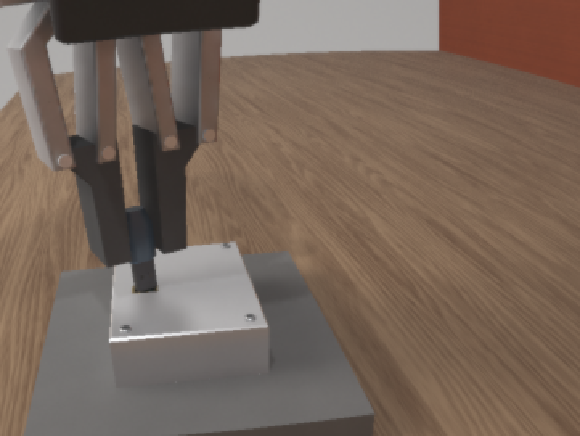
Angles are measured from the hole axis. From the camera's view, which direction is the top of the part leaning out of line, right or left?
Left
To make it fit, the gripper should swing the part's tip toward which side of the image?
Left
